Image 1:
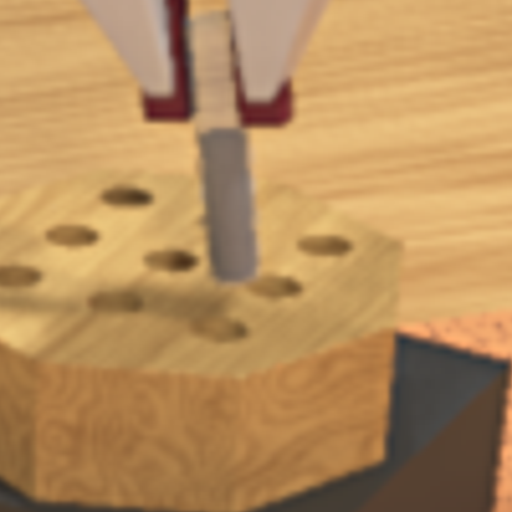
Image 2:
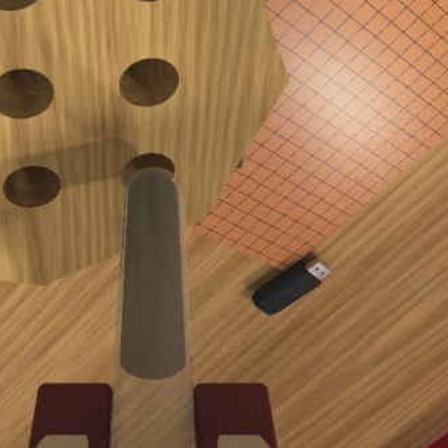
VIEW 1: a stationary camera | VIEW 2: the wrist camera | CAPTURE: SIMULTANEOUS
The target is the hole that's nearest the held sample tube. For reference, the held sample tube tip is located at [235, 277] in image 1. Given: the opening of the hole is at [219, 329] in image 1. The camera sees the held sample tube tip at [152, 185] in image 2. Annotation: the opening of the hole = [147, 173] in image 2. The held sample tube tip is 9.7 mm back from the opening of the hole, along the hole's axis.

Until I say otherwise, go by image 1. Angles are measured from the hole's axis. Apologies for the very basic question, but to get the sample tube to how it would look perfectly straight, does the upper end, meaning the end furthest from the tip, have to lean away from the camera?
No
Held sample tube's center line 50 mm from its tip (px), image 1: [215, 55]
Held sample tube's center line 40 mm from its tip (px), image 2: [152, 420]
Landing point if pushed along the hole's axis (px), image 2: [146, 151]
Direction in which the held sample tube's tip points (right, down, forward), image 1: [0.14, 0.84, 0.52]
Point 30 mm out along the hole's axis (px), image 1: [227, 202]
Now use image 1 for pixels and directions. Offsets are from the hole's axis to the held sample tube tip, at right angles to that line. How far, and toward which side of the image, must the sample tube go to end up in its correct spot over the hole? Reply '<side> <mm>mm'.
left 2.7mm
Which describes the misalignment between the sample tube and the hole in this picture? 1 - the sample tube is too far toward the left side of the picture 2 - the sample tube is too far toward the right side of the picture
2
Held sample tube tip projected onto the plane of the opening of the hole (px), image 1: [232, 317]
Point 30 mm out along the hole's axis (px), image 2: [172, 305]
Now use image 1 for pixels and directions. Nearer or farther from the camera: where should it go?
nearer
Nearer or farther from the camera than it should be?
farther
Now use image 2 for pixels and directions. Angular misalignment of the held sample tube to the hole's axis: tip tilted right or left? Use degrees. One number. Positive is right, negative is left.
9.0
